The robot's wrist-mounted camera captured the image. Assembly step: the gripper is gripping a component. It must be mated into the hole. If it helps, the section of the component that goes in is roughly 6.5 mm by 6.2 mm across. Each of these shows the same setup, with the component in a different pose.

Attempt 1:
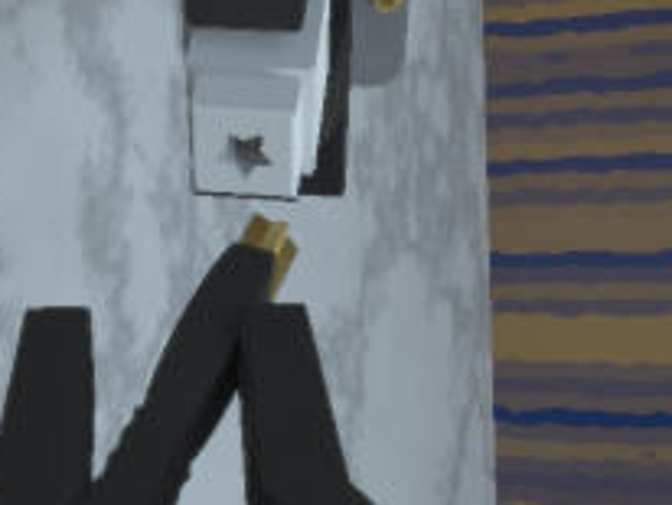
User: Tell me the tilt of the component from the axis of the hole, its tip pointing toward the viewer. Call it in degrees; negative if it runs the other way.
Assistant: 2
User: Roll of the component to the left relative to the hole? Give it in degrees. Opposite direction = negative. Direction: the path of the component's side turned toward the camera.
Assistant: -2
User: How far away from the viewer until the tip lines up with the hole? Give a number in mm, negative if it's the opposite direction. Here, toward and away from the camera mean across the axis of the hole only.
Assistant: 0.0
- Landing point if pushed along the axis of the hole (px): (283, 161)
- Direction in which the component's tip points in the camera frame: [0.36, -0.60, 0.72]

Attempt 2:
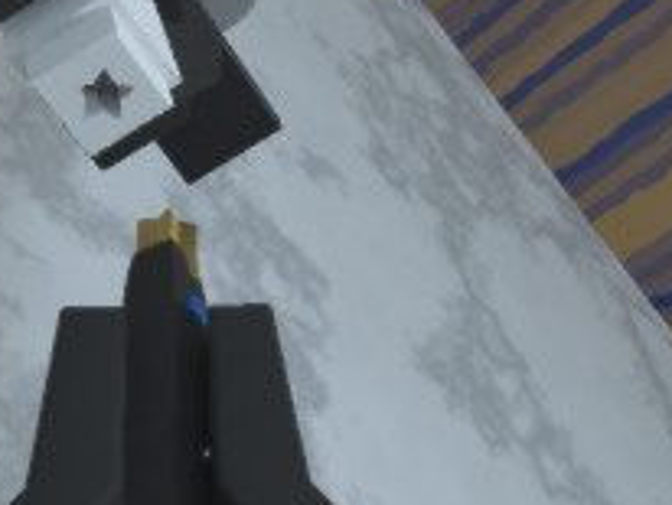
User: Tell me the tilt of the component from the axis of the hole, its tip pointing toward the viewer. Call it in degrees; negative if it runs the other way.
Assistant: 4
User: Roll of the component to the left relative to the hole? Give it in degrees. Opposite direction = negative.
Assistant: -3
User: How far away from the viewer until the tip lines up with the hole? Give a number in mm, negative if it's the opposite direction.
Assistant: -7.7
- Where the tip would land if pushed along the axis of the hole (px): (141, 143)
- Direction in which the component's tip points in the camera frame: [-0.03, -0.63, 0.77]

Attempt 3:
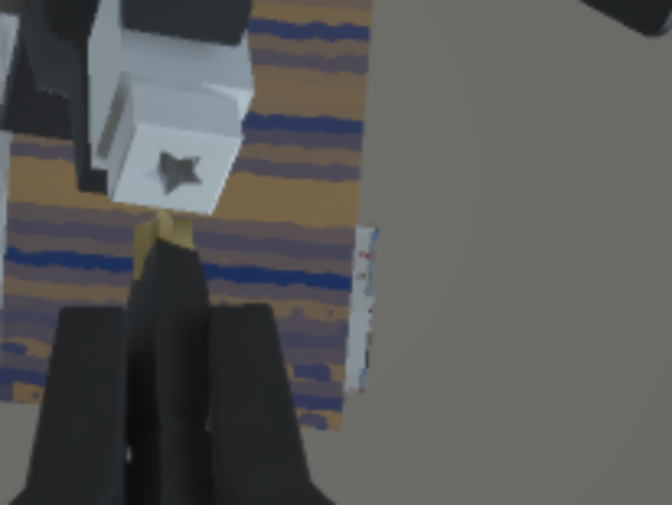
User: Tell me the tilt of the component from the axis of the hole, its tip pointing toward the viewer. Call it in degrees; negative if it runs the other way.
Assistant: -7
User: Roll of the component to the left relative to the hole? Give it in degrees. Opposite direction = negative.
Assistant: -11
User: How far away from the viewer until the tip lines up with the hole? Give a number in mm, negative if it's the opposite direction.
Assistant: -2.9
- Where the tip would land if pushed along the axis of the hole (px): (162, 191)
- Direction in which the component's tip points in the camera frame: [-0.03, -0.63, 0.77]

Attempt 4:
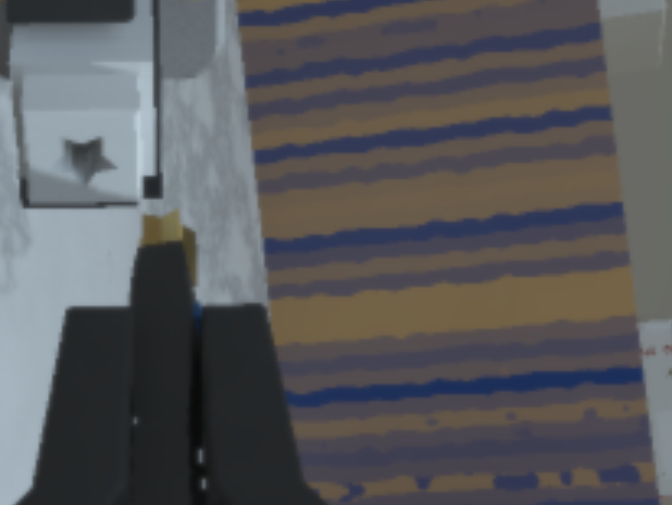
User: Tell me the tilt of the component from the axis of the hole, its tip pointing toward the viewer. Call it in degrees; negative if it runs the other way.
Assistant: 0
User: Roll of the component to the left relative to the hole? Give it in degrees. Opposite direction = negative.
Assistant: 10
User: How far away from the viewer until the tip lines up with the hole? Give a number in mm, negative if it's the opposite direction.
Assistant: -9.4
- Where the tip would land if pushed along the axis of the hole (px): (165, 227)
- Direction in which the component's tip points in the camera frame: [-0.03, -0.63, 0.77]

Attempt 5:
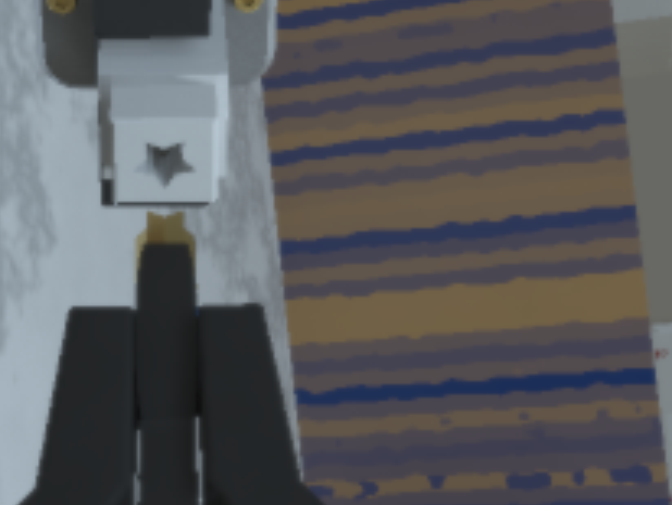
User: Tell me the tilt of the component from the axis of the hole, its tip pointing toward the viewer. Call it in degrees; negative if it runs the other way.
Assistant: 0
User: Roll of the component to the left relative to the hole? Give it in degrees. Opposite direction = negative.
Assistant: 0
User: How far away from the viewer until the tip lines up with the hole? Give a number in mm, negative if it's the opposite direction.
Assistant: 0.0
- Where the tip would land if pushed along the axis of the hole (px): (164, 163)
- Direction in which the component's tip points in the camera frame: [-0.03, -0.63, 0.77]

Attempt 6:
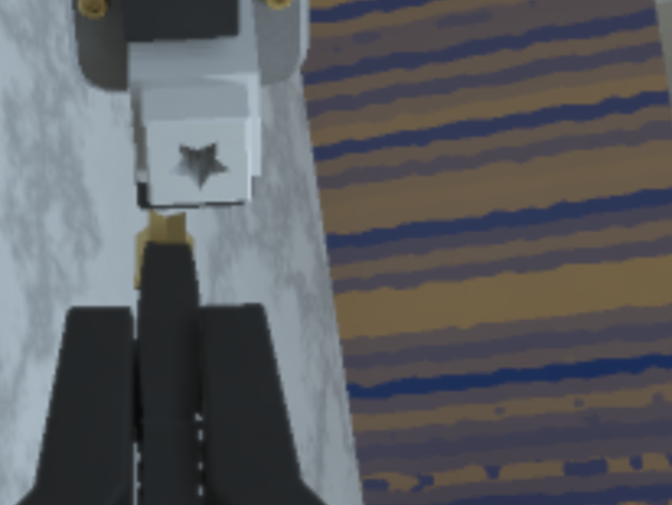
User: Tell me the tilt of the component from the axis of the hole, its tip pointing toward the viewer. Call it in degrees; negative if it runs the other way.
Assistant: 0
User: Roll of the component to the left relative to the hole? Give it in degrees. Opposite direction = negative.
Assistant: -8
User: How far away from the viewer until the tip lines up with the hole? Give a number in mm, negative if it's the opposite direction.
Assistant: 0.3
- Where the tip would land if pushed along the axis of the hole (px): (164, 163)
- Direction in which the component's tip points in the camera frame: [-0.03, -0.63, 0.77]

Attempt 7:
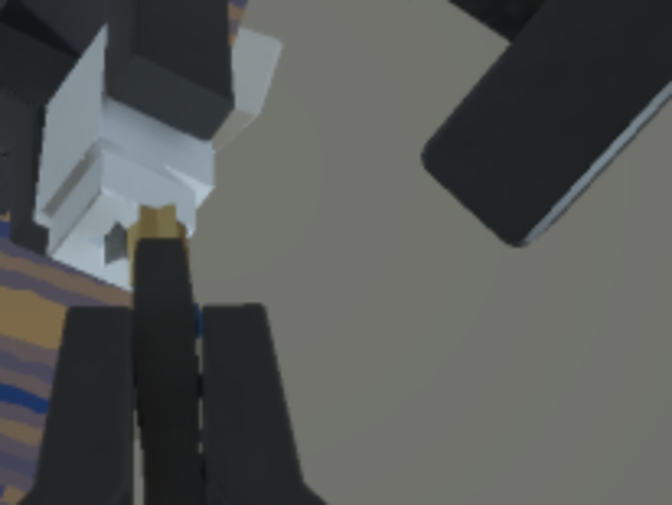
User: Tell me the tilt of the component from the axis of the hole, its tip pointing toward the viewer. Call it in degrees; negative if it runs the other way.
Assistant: 2
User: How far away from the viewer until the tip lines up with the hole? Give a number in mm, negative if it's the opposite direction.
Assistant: 6.5
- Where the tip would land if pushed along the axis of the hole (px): (157, 204)
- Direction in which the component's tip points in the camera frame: [-0.07, -0.69, 0.72]

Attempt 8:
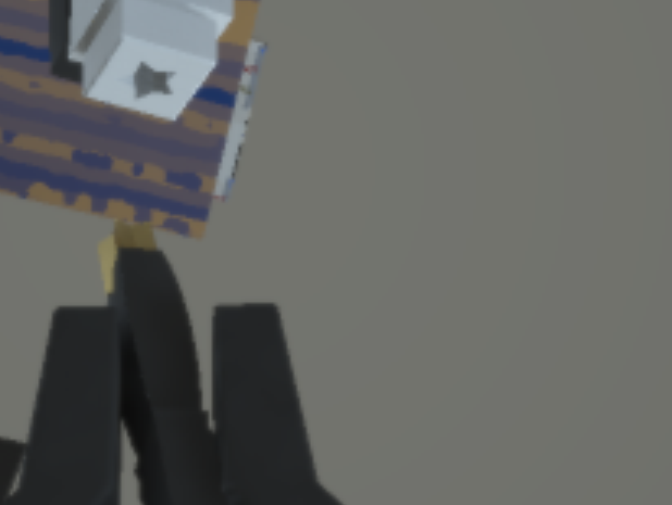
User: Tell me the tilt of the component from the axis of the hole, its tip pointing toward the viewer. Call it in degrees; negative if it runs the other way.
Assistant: -20
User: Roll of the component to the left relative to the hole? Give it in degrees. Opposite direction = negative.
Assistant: 10
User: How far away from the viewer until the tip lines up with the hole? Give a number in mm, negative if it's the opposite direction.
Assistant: 0.5
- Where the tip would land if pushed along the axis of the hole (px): (131, 78)
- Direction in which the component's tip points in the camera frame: [-0.18, -0.57, 0.80]
